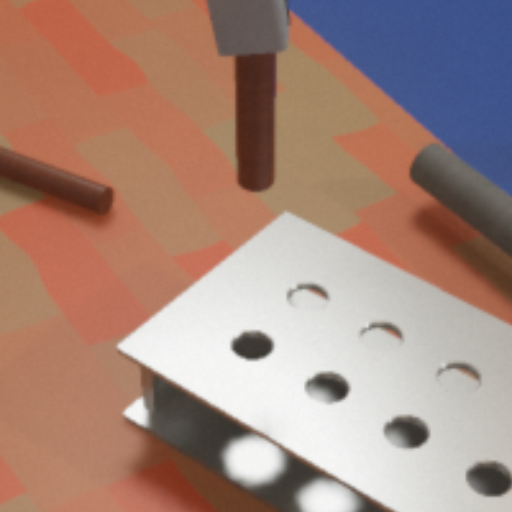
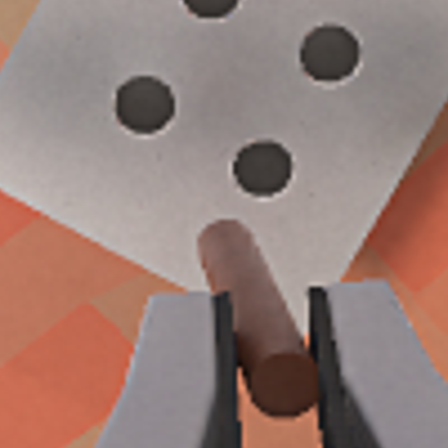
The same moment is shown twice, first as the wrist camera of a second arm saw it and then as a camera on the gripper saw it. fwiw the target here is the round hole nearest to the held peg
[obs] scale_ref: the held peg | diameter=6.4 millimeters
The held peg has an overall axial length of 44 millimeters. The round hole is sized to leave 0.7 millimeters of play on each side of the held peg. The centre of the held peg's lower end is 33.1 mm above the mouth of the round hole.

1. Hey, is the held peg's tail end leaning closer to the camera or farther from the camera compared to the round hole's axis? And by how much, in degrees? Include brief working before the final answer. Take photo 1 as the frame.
Tip at [255, 178]
20 mm back along its center line: [255, 80]
If it were straight, that would be at [257, 73]
The difference has a component of 6.7 px closer to the camera
At about 3.63 px/mm, that's 6.7 / 3.63 = 1.8 mm
Its tail end leans asin(1.8 / 20) = 5° that way, so its tip points farther from the camera
So: closer, 5°
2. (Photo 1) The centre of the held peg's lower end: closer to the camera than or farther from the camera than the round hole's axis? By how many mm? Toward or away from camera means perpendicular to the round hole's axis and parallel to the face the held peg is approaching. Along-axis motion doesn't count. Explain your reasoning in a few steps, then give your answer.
Photo 1: tip at [255, 178], round hole at [252, 345]
Photo 2: tip at [225, 246], round hole at [263, 169]
Let g be the gap along the axis, d the offset away from photo 1's camera, and s the offset to the right in photo 1
s ≈ 0.1 mm
In photo 1 it looks 27.8 mm out along the axis: 0.72 g + 0.69 d = 27.8
In photo 2 it looks -5.5 mm across the axis (right is positive): -1.0 d + 0.03 s = -5.5
Solving: g = 33.3 mm, d = 5.5 mm
So: farther, 5.5 mm
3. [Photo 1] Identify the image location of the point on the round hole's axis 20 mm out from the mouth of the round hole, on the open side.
[253, 261]
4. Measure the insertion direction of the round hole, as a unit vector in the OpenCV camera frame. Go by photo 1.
[-0.04, 0.63, 0.77]
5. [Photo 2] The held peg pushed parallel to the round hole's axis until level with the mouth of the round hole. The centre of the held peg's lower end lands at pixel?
[220, 174]
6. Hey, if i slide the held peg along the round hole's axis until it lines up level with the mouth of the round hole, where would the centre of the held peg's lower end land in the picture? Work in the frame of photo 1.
[253, 324]
